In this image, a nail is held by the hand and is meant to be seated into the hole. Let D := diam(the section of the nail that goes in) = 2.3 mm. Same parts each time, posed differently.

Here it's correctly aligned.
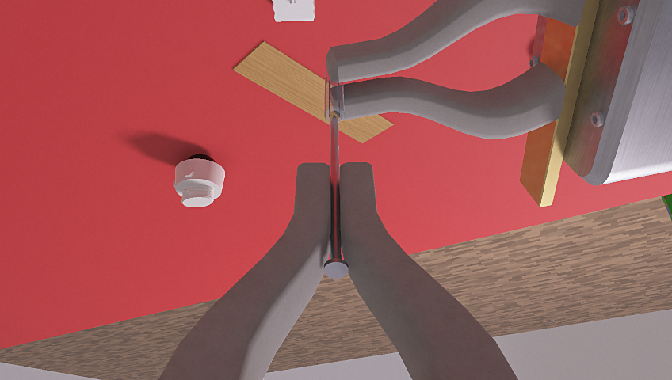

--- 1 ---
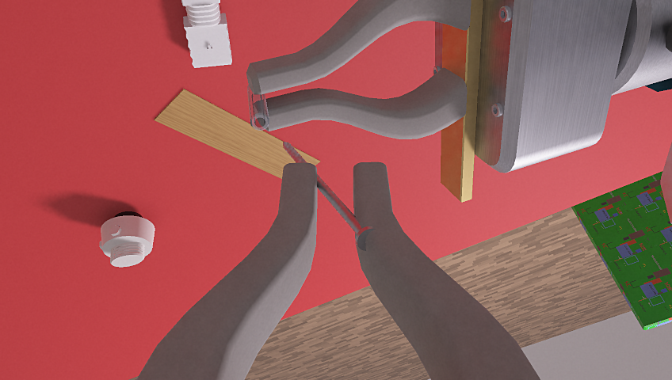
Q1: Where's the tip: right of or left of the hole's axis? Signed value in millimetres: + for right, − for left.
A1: +6.0

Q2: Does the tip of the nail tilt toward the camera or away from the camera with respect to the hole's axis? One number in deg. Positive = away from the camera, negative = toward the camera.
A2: +6

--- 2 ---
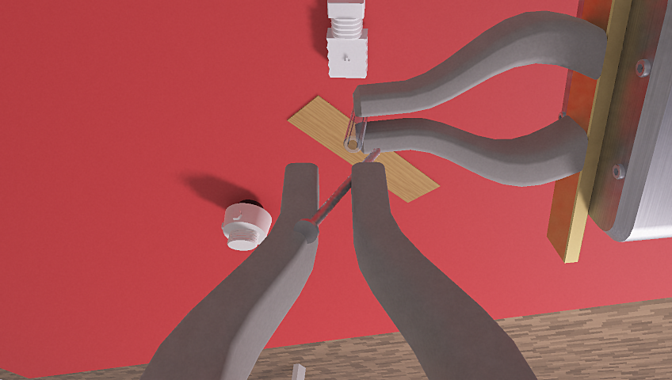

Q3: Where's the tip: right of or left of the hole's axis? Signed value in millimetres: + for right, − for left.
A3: +8.2

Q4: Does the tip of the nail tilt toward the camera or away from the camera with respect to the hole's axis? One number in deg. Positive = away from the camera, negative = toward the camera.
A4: +9

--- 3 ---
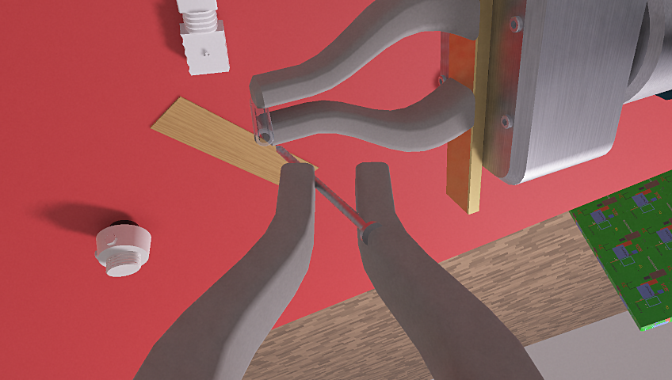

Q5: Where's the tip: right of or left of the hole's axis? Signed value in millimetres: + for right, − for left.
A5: +2.9

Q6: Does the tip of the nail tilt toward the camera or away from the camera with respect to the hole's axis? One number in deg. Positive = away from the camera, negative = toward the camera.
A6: +8

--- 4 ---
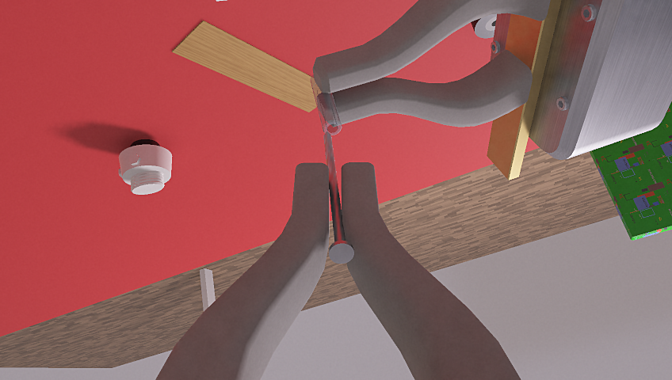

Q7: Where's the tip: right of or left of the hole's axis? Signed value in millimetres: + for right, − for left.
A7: -1.9

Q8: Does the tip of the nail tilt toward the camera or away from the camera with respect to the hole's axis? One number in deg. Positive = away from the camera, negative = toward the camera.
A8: +16

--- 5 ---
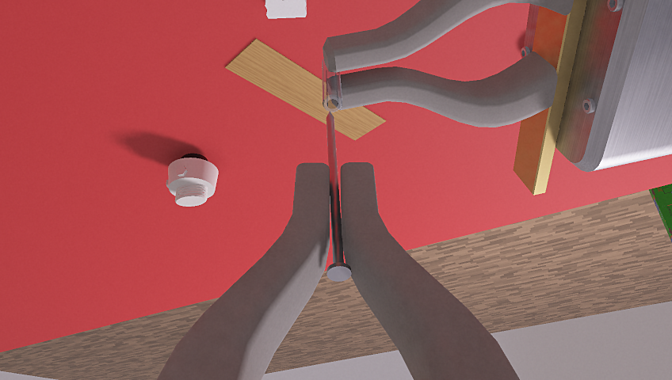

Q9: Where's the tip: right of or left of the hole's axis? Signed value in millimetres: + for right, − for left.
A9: -0.9

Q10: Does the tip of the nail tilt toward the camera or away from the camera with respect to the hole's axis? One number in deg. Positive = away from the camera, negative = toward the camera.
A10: -3

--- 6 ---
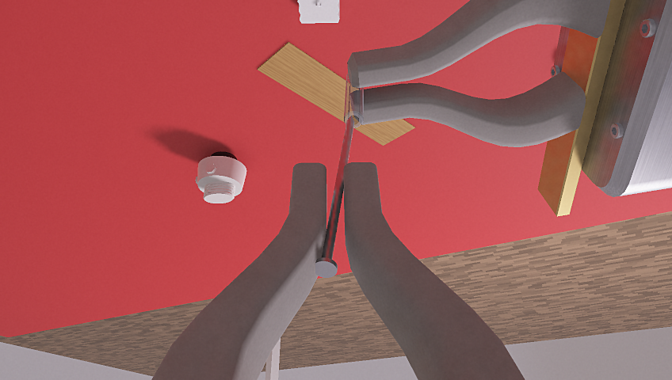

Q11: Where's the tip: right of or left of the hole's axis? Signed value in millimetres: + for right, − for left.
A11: -0.6

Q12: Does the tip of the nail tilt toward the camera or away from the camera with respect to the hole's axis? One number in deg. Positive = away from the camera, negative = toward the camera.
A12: 0

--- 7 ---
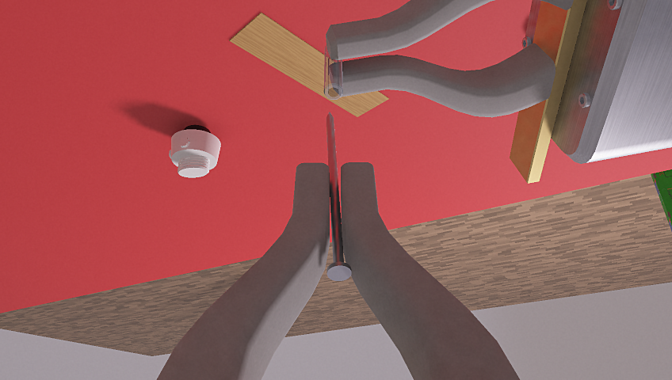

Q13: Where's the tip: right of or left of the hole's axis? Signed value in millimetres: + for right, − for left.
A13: -1.2

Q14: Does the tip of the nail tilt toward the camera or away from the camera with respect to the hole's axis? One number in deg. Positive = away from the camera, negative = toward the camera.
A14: +1
